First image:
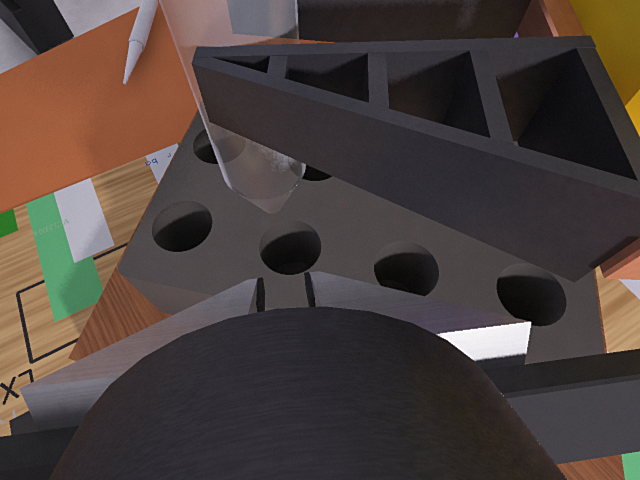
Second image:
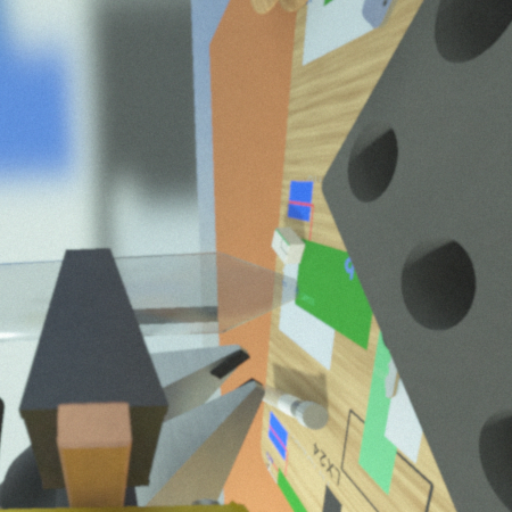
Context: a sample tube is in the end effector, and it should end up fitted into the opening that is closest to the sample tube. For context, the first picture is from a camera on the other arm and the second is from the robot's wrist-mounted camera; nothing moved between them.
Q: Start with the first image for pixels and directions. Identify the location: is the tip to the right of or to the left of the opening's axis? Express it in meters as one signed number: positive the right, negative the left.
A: -0.0043
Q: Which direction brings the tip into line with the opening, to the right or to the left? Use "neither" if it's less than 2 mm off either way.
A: right
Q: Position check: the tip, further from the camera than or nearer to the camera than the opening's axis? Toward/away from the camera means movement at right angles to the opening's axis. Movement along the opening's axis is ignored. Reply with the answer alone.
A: nearer
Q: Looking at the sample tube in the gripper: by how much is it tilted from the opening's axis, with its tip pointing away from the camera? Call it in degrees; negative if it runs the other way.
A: 1
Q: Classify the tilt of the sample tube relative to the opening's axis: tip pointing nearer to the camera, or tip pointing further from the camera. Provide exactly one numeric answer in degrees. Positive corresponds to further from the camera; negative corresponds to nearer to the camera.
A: 1
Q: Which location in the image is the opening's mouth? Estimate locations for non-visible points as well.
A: (290, 246)
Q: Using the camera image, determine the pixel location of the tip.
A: (272, 206)
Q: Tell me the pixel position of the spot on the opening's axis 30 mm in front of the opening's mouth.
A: (285, 206)
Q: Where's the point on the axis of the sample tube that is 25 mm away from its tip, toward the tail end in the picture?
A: (262, 157)
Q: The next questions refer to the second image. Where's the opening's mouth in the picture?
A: (434, 283)
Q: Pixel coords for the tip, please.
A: (294, 288)
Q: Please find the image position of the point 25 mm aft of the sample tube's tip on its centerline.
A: (208, 293)
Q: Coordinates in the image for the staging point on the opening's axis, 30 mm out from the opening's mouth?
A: (324, 287)
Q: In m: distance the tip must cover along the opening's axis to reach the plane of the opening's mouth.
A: 0.0360 m
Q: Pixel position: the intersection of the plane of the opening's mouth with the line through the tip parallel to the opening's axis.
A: (420, 283)
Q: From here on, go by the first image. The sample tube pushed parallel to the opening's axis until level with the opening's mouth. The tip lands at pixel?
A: (281, 254)
